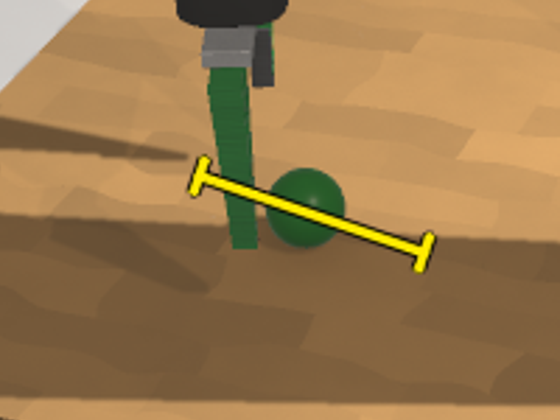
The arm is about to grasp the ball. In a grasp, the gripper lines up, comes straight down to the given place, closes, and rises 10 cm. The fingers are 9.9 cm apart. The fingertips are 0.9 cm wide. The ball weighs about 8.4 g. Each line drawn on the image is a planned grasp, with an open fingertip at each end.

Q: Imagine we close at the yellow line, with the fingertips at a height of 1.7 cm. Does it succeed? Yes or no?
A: Yes
